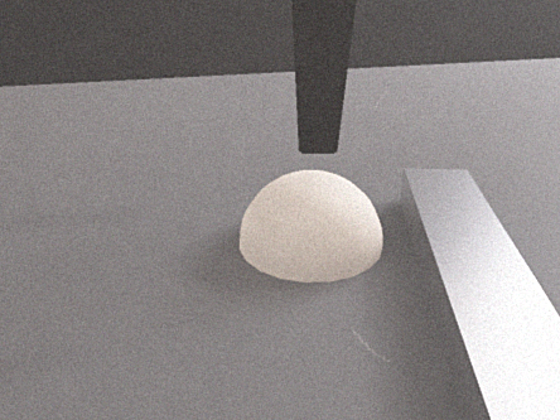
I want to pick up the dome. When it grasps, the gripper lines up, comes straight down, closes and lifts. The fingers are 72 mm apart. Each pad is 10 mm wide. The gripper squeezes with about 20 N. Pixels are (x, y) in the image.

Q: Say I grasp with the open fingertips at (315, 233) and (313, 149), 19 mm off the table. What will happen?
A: It slips out of the fingers as they lift.
